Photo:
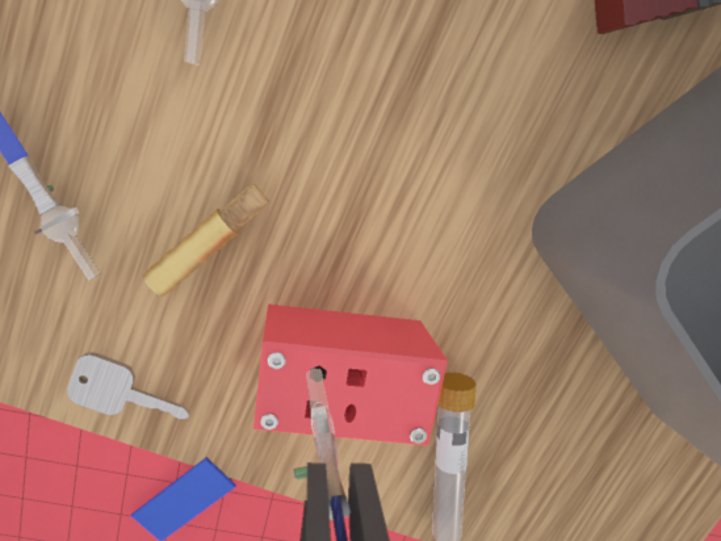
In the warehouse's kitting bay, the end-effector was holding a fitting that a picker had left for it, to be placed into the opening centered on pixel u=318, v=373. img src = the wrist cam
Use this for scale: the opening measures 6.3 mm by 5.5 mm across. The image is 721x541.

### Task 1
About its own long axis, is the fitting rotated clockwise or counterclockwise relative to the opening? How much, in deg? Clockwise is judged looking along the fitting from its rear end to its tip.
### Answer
18° counterclockwise

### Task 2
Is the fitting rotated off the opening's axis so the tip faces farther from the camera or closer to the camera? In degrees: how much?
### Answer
10° closer

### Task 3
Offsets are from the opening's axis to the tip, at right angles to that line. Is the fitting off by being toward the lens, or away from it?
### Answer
Toward the lens, 6.3 mm.

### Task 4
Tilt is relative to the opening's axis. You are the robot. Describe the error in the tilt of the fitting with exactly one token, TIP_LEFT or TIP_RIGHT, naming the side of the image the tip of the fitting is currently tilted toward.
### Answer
TIP_LEFT

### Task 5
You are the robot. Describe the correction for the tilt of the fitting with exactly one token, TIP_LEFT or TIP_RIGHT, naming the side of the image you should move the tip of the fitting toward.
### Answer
TIP_RIGHT
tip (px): [314, 374]
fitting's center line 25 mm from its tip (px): [323, 431]
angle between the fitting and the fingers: 11°
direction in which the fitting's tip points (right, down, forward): [-0.09, -0.44, 0.89]
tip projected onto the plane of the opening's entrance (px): [312, 357]
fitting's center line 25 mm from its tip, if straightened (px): [318, 418]
